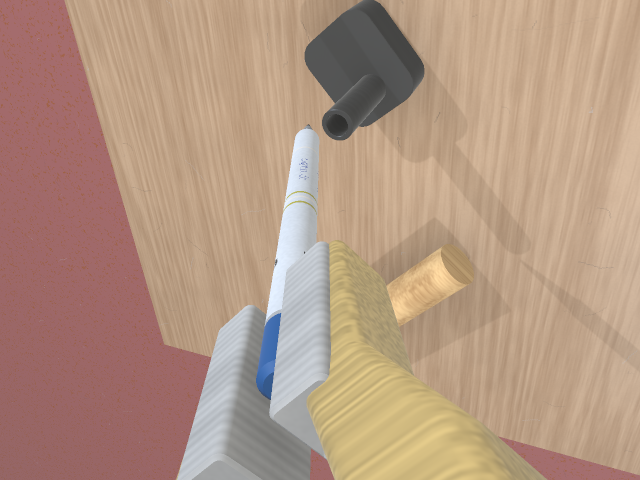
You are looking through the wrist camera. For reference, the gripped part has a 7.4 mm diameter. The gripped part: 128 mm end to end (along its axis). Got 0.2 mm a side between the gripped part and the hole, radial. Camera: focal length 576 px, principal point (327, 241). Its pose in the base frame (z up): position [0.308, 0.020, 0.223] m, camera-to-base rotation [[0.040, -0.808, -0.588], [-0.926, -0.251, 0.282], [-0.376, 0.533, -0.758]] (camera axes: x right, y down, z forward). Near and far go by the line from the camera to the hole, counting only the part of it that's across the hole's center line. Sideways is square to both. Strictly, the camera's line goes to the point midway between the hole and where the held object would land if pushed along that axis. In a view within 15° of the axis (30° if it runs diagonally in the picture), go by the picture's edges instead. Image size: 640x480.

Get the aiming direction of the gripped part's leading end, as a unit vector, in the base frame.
[-0.17, 0.37, -0.91]
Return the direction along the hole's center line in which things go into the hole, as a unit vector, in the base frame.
[0.00, 0.00, -1.00]
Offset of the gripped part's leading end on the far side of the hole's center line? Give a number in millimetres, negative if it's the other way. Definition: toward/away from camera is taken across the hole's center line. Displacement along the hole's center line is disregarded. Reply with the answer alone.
2.9
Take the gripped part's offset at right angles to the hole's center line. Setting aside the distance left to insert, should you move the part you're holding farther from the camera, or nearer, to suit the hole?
Nearer
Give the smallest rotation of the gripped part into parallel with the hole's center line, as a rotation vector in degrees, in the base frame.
[-22, -10, 0]
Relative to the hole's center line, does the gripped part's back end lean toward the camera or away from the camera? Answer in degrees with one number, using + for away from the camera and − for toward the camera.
-21.6
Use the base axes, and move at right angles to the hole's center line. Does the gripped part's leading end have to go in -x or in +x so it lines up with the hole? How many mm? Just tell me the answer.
-x, 1.9 mm
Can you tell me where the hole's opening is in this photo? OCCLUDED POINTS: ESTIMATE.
(336, 125)
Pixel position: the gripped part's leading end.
(308, 125)
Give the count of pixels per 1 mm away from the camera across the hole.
2.6
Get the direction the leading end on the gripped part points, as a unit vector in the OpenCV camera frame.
[0.00, -0.44, 0.90]
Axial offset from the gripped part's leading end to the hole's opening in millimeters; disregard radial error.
8.0 mm
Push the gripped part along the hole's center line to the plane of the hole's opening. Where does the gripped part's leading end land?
(318, 116)
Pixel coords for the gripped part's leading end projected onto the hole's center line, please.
(328, 134)
